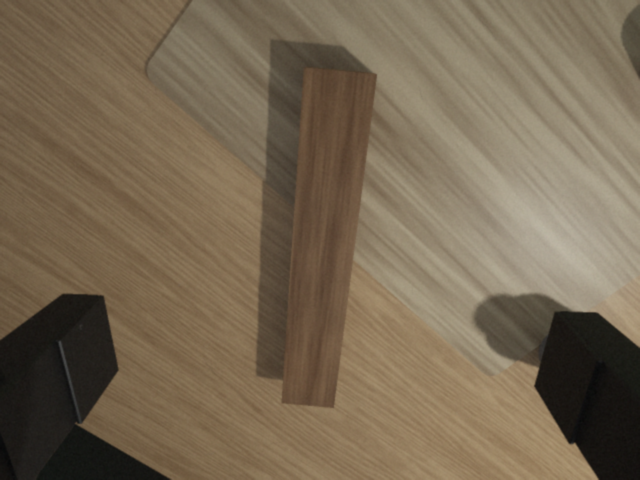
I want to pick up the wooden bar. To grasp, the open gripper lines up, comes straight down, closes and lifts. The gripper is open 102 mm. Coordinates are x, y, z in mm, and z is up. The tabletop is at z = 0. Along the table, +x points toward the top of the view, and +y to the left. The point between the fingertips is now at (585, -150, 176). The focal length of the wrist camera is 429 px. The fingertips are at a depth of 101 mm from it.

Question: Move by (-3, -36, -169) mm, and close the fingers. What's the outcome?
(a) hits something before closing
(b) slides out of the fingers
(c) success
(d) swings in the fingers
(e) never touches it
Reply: a

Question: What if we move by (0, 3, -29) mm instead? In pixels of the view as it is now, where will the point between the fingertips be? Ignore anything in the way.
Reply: (316, 282)

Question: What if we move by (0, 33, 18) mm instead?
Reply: (157, 393)

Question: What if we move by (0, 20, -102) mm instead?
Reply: (285, 204)

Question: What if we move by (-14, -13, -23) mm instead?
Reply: (369, 336)
